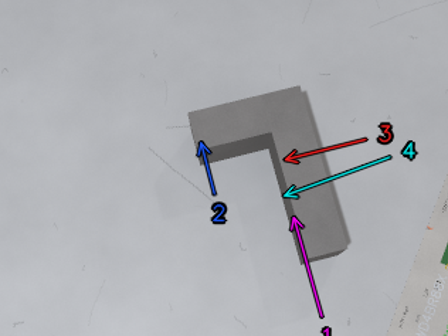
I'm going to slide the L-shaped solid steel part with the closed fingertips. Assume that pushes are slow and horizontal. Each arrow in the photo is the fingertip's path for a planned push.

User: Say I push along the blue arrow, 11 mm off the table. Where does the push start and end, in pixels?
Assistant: From (214, 194) to (201, 143)

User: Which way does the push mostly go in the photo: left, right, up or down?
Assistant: up

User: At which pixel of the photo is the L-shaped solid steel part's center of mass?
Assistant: (278, 162)

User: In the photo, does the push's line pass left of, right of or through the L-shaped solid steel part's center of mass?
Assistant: Left of it

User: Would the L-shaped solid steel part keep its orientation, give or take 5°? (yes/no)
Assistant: no
